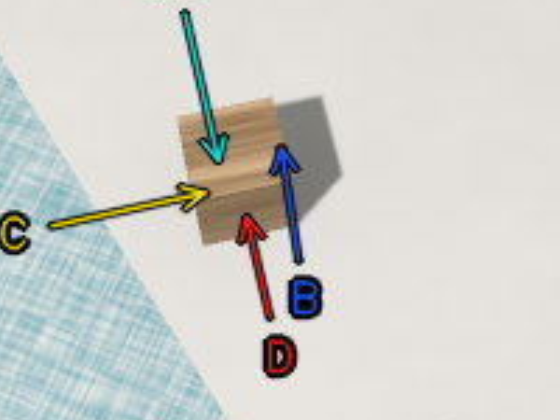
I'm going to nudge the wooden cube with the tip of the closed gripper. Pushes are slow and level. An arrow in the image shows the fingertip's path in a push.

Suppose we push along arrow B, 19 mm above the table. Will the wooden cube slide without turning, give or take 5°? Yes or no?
No
